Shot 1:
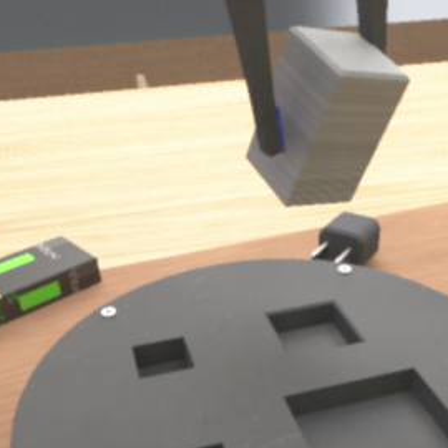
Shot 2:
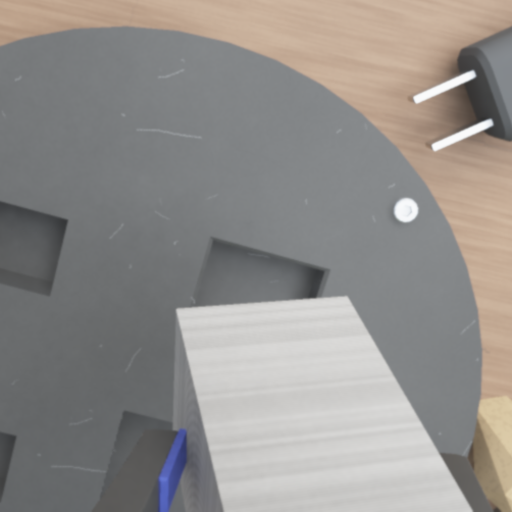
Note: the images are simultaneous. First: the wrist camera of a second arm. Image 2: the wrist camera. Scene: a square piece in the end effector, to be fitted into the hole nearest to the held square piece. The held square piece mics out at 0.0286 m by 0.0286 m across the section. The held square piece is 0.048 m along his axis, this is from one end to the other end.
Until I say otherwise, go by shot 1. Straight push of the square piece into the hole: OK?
No. Swing the square piece's back end 20° left and 8° to the far side, pivoting on its leading end. Twist it 14° clockwise, as seen from its back end. Shift the square piece 7.4 mm right and 6.7 mm to the near side. Then slide it straight in.

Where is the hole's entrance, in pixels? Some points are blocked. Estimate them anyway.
[313, 326]

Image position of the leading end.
[296, 182]

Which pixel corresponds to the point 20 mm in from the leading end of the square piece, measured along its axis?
[317, 132]

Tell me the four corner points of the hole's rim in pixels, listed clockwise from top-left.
[266, 313], [333, 301], [363, 340], [290, 355]

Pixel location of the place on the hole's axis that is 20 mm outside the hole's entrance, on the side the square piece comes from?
[314, 283]

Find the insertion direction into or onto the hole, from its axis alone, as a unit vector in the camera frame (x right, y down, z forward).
[0.03, 0.81, 0.58]

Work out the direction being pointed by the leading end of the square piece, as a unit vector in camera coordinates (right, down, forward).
[-0.30, 0.68, 0.67]

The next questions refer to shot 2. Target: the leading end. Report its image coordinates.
[255, 365]

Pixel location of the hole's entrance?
[253, 310]

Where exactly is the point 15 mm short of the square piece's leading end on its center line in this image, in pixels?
[277, 428]

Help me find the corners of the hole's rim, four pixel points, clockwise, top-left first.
[212, 241], [325, 272], [291, 376], [182, 348]

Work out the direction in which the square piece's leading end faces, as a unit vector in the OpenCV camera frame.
[-0.21, -0.51, 0.83]

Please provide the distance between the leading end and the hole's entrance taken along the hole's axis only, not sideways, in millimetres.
57.4

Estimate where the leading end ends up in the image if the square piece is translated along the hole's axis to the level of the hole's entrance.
[246, 273]

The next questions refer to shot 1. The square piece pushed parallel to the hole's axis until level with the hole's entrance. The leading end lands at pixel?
[294, 316]

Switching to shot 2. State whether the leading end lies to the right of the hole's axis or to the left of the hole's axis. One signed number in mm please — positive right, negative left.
-0.8

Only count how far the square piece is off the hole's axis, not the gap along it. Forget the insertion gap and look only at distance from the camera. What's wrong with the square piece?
Too close to the camera.

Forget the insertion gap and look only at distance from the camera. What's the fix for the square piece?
Move it away from the camera.
